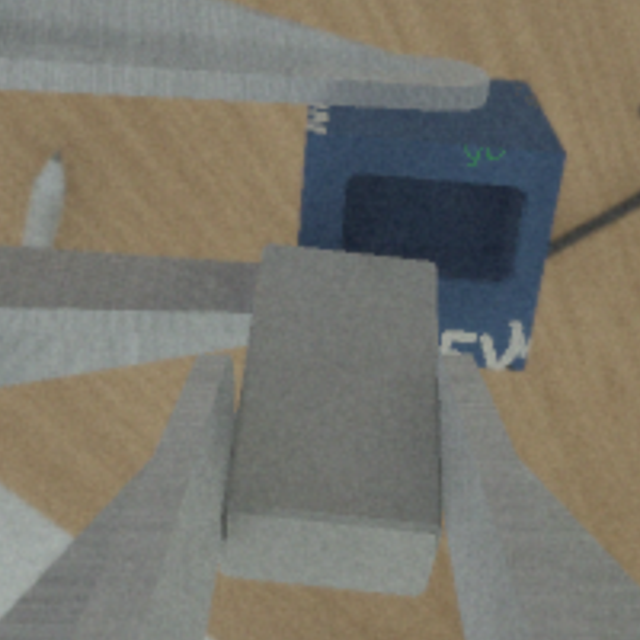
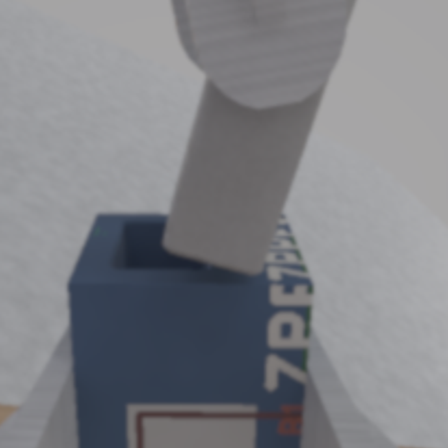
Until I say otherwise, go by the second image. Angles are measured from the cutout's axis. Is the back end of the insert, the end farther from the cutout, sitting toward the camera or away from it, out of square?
Toward the camera

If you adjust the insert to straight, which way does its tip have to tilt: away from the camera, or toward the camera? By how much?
Toward the camera, 1.6 degrees

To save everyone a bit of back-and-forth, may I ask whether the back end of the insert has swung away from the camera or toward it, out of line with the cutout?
Toward

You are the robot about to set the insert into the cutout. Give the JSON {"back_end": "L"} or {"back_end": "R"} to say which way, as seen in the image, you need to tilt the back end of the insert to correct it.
{"back_end": "L"}

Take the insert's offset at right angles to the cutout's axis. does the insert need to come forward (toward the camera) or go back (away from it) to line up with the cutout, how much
back, 10.4 mm

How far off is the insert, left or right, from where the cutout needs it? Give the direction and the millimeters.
6.8 mm right

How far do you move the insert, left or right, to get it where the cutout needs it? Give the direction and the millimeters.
6.8 mm left

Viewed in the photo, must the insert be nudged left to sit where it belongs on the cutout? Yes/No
Yes
